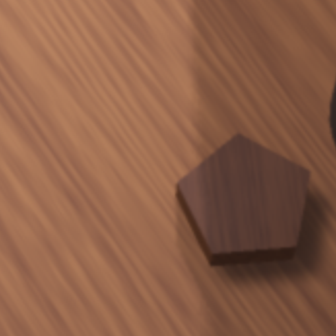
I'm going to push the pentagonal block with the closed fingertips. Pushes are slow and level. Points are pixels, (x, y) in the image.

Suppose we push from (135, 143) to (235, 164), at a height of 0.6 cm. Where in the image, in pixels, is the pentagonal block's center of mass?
(245, 203)

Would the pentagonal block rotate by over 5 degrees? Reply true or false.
true
